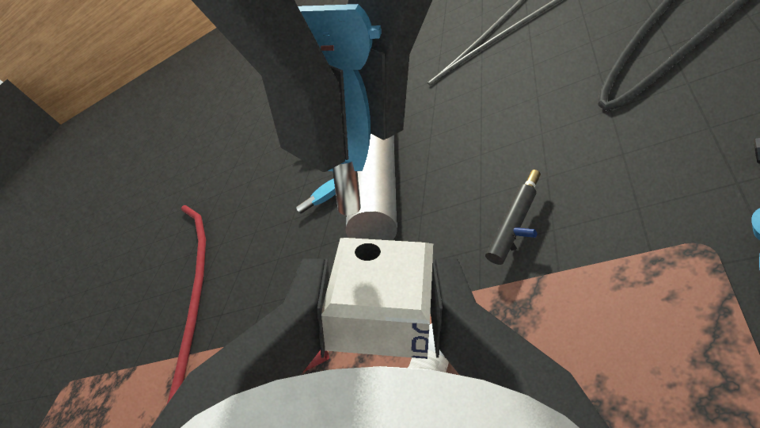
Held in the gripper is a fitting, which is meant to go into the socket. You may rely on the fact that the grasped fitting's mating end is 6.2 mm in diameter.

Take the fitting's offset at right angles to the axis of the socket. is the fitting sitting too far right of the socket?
no
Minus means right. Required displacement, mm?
-4.2 mm
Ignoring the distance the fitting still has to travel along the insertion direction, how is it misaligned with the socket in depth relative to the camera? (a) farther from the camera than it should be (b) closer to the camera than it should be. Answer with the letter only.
a
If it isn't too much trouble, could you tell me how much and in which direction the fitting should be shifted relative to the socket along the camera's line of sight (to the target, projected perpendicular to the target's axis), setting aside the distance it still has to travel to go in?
4.8 mm toward the camera
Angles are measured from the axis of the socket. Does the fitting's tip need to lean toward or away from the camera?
It needs to lean away from the camera.
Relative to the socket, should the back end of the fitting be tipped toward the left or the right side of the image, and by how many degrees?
Toward the right side, 2 degrees
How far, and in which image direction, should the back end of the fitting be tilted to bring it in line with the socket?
2° to the right
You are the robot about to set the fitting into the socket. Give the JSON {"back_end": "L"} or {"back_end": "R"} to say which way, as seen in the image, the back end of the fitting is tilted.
{"back_end": "L"}
